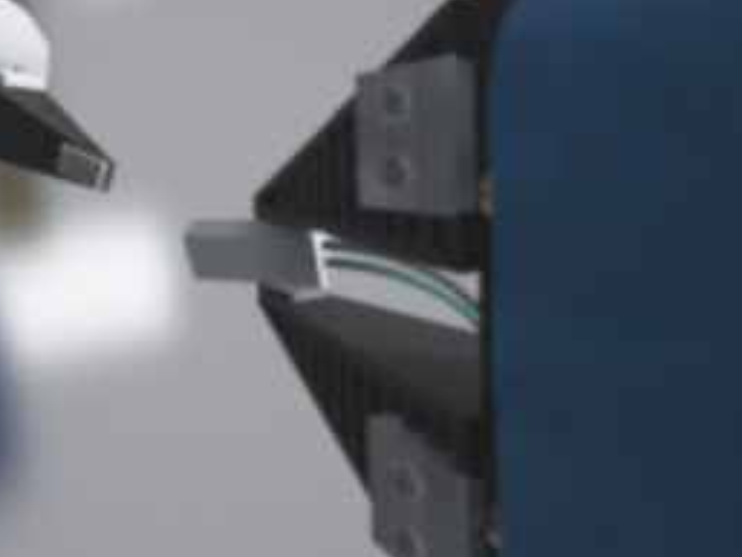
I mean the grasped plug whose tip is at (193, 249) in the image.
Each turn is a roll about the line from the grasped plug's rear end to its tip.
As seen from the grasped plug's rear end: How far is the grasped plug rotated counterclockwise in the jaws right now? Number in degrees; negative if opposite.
+24
